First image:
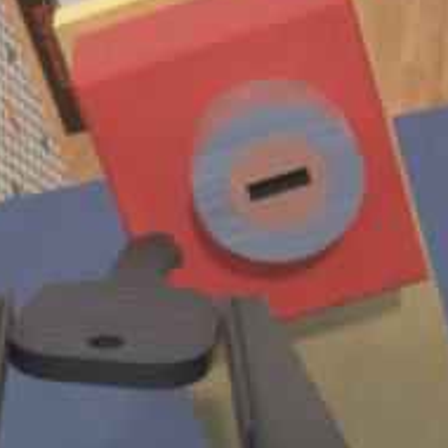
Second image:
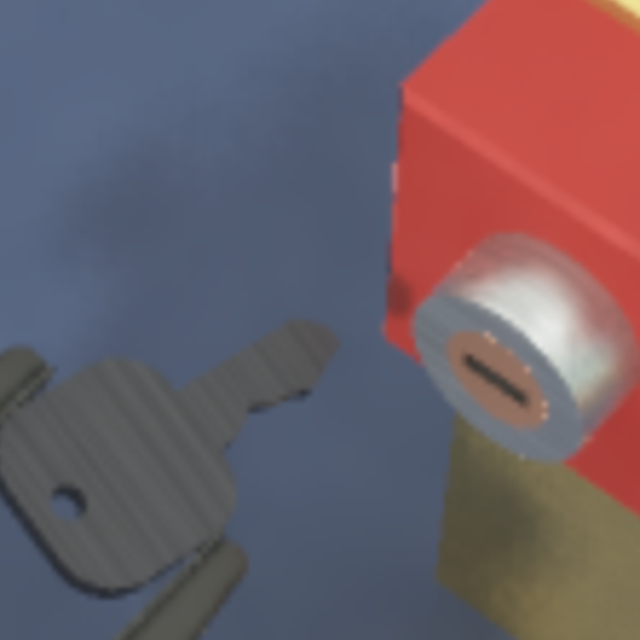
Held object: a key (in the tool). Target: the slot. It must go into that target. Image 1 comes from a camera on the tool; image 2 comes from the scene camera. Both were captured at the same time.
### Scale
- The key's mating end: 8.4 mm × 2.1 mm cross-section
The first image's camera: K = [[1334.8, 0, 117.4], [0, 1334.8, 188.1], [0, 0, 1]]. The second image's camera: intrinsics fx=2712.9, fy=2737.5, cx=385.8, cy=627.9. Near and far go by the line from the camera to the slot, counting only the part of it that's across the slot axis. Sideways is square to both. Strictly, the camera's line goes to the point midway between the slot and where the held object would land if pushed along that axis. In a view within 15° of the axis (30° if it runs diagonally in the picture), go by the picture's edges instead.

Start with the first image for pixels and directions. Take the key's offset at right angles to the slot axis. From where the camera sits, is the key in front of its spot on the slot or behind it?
behind

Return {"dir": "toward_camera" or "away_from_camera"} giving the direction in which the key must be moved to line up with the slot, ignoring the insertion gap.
{"dir": "toward_camera"}

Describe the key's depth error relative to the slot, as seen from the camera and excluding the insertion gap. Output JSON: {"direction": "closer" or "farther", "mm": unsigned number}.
{"direction": "farther", "mm": 2}

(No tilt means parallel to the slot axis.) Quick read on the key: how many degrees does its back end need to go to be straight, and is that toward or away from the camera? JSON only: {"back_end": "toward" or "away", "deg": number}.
{"back_end": "away", "deg": 8}

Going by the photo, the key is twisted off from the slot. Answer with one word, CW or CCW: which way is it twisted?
CW

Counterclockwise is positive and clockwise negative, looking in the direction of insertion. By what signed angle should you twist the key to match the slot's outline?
+19°

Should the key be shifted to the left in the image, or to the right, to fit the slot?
It should be shifted to the right.

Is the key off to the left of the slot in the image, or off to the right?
It's off to the left.

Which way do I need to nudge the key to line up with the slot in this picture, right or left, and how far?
Right, 18 mm

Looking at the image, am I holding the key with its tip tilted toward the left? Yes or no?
No
